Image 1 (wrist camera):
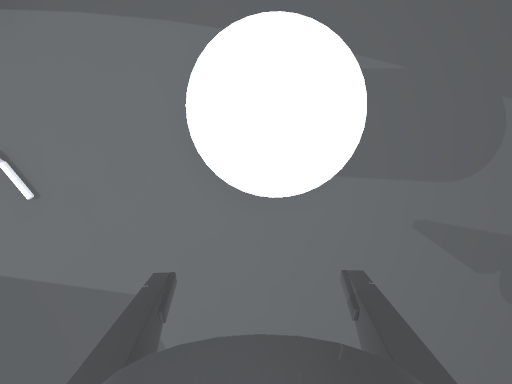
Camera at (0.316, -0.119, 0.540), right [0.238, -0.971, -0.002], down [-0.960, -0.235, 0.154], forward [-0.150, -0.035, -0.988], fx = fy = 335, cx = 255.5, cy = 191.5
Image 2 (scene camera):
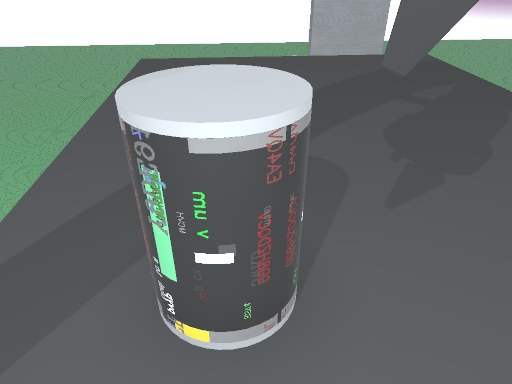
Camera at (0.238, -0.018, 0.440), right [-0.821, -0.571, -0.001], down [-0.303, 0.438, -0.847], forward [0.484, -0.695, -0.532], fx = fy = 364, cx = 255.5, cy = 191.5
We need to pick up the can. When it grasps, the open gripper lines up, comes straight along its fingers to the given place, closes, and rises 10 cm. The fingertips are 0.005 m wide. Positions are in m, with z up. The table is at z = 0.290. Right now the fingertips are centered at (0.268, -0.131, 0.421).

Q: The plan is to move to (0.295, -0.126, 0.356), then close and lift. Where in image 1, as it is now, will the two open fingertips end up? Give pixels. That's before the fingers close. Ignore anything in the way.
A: (204, 181) and (314, 180)

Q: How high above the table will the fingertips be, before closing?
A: 0.066 m

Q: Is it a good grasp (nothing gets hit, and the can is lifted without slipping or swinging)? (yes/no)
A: no
